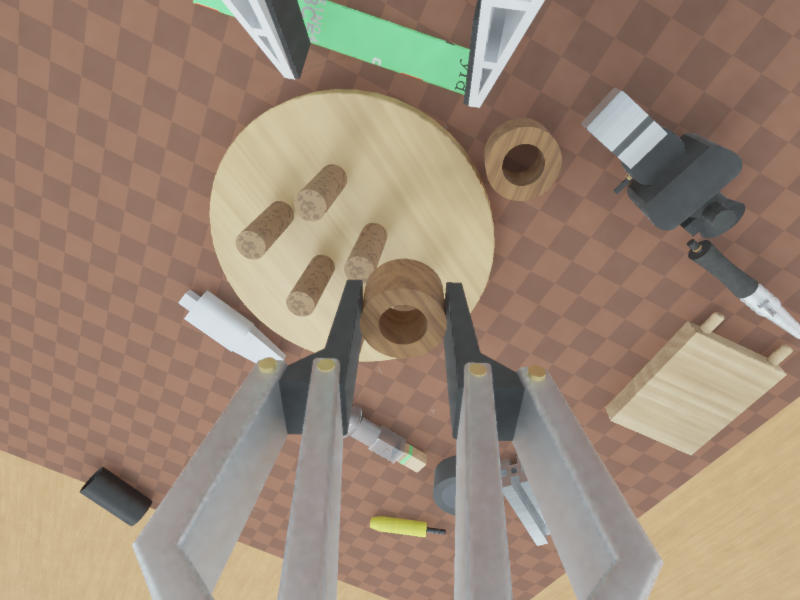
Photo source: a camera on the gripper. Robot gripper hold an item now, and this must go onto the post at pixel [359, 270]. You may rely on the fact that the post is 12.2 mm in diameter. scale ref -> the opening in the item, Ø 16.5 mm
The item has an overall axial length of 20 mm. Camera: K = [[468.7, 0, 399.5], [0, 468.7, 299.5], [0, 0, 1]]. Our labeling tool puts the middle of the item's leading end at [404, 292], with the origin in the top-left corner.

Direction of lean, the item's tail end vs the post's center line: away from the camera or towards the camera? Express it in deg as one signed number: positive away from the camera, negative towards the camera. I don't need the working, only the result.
1
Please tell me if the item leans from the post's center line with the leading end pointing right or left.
Left
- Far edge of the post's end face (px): [355, 283]
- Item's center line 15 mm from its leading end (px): [403, 316]
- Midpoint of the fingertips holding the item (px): [403, 304]
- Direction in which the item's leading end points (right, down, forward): [0.02, -0.55, 0.83]
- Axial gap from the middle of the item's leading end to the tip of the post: 0.0133 m
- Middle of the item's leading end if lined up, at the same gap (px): [352, 286]
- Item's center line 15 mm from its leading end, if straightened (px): [399, 314]
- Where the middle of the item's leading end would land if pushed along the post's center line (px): [407, 276]
